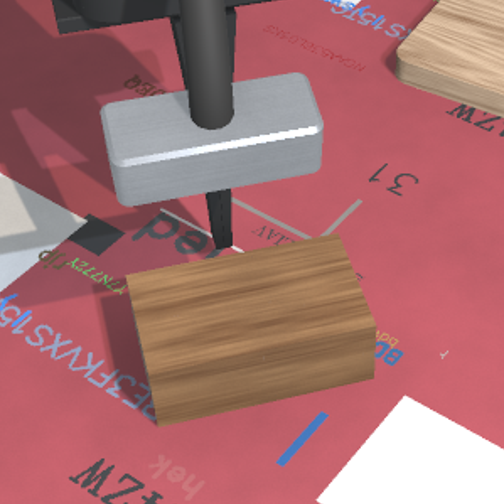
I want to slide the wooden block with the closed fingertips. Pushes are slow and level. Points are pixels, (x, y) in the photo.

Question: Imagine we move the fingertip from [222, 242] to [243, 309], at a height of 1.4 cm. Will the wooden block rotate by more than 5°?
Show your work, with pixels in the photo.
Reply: In the photo, it goes mostly down.
The center of mass is at [250, 327]. Projected to the push's height, it's at [251, 331].
The push's line passes through the center of mass.
Pushing down, through the center of mass, slides it with almost no turn.
Answer: No.
